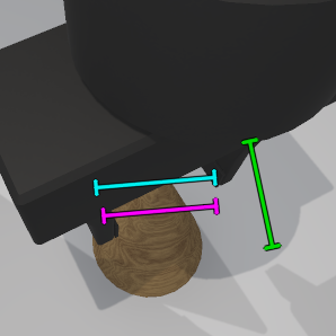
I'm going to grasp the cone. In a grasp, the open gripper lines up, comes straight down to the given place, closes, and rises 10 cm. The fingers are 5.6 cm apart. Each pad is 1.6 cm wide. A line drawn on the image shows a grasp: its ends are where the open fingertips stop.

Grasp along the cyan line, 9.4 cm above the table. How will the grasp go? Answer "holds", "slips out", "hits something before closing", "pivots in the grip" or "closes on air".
holds
